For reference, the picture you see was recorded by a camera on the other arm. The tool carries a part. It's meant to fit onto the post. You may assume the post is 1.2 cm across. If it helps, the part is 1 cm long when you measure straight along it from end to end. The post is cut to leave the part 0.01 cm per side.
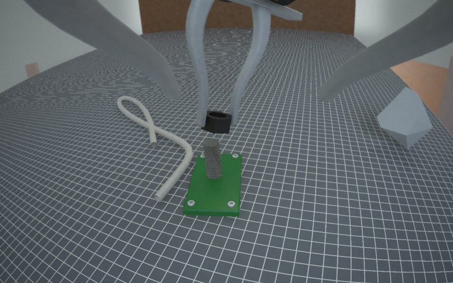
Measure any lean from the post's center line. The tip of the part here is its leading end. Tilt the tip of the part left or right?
Right
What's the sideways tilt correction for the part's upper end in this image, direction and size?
Left, 12.9°
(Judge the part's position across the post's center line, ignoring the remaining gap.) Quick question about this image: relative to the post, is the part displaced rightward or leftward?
It's displaced rightward.
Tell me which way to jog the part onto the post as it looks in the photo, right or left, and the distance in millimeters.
Left, 4.1 millimeters
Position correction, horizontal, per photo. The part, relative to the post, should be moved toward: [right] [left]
Left
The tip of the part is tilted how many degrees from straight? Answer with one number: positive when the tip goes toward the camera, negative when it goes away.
+9.9°
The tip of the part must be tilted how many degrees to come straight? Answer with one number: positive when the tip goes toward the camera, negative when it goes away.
-9.9°
